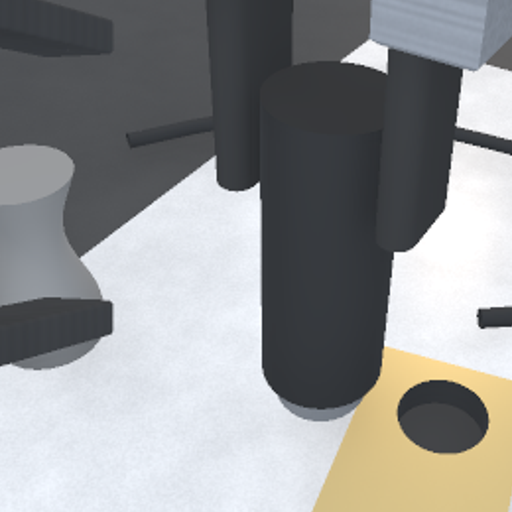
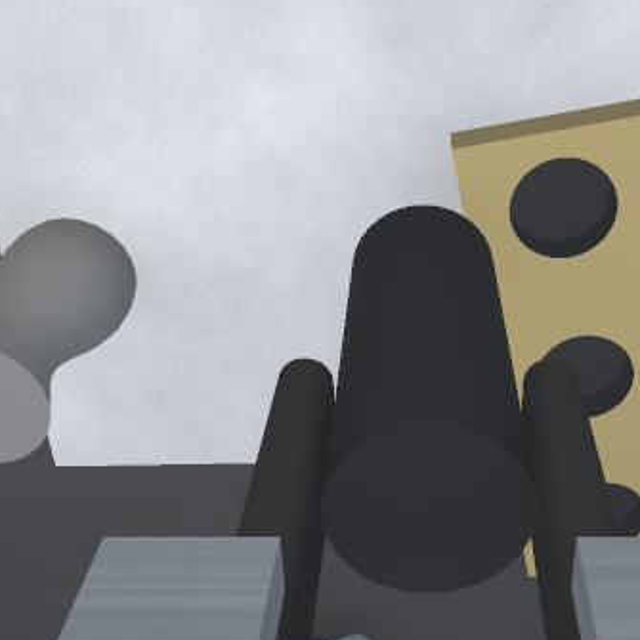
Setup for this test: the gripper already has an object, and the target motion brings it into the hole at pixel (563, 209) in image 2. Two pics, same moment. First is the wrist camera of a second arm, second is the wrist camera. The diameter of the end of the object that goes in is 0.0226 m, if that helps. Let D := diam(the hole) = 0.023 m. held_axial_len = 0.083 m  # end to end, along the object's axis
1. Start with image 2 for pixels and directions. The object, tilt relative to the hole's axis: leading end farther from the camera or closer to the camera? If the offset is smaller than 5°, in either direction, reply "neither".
neither
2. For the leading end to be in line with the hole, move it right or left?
Right
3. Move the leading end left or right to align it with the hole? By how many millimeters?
31 mm right
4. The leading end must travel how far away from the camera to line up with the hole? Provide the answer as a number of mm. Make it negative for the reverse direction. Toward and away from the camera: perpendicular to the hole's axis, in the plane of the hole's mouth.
-3
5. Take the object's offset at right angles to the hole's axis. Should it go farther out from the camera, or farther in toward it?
Farther in toward the camera, 3 mm.
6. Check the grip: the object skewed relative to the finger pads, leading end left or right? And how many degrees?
1° left
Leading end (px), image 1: [321, 386]
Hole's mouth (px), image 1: [443, 415]
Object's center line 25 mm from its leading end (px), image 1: [324, 314]
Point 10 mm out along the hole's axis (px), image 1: [447, 387]
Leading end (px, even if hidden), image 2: [422, 252]
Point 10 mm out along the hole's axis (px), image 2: [570, 228]
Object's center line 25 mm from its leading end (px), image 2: [424, 307]
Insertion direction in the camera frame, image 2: [-0.01, -0.47, 0.88]
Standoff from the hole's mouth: 2 mm
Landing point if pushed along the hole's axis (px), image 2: [422, 248]
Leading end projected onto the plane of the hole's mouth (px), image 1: [320, 392]
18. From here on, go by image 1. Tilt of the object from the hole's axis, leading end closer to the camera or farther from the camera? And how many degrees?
0°
